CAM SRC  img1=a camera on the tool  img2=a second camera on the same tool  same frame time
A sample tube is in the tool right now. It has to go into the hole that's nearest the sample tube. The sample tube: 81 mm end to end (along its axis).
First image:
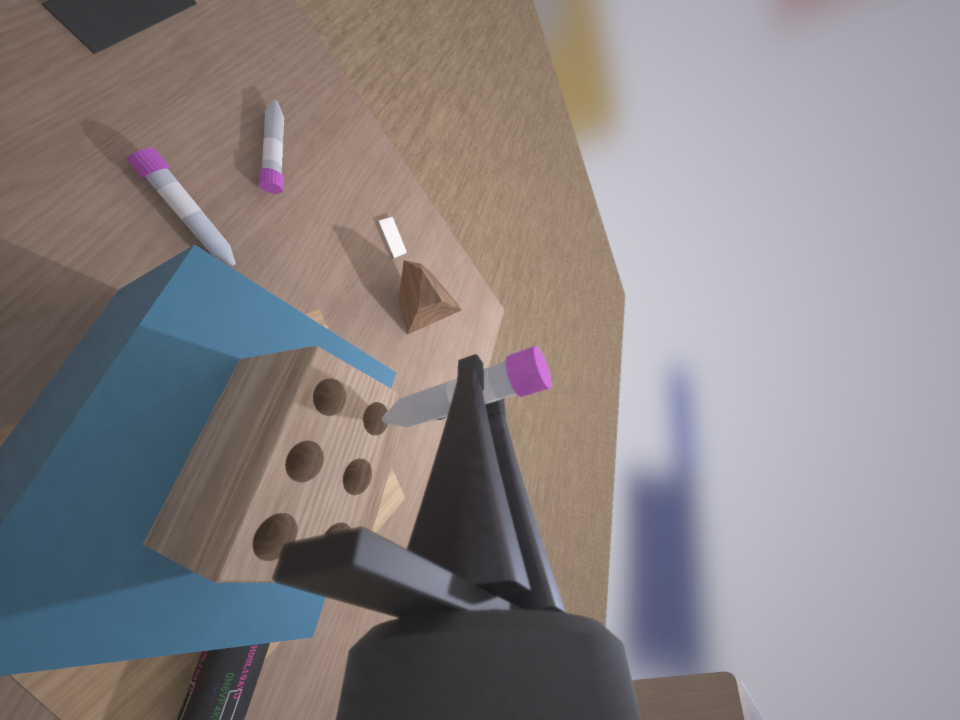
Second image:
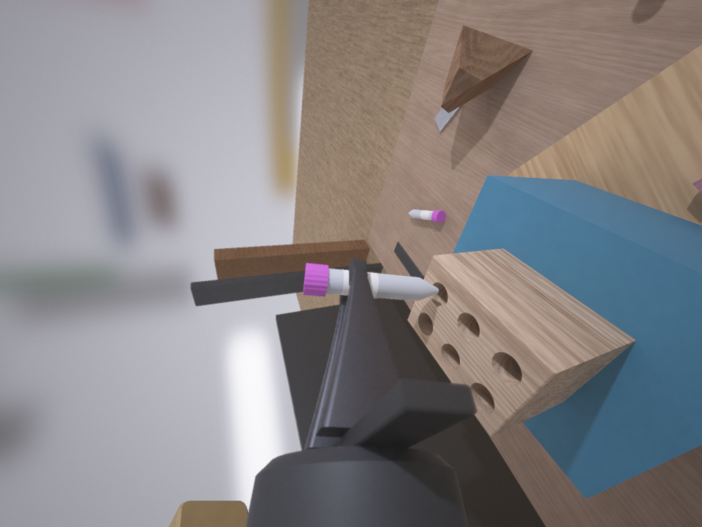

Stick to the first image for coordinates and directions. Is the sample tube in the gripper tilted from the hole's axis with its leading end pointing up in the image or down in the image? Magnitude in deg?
Down, 15.0°
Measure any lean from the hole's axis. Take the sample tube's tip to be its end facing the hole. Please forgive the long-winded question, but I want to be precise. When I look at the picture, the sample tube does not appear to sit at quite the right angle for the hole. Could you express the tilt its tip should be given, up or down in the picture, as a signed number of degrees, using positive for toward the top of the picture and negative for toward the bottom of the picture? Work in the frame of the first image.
+15.0°
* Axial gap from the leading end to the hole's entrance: 2.0 mm
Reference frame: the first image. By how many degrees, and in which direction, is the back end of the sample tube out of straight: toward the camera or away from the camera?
7.3°, away from the camera
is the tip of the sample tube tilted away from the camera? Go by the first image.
no
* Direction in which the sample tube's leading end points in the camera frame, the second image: [0.98, 0.10, 0.19]
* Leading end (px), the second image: (437, 290)
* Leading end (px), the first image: (384, 419)
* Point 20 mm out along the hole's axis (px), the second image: (412, 299)
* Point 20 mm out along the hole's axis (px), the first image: (407, 418)
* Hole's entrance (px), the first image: (376, 418)
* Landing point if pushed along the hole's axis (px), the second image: (439, 290)
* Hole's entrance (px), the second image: (438, 294)
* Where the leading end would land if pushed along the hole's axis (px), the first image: (381, 419)
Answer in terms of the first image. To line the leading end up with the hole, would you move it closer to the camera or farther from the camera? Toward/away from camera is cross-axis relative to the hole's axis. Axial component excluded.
Closer
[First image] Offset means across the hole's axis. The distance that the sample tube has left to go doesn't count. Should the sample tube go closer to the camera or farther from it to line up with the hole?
Closer
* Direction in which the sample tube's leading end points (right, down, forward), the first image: [-0.88, 0.31, 0.36]
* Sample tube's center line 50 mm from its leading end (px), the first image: (475, 389)
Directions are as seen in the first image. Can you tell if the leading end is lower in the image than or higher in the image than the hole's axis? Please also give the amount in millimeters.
Lower, 0.3 mm
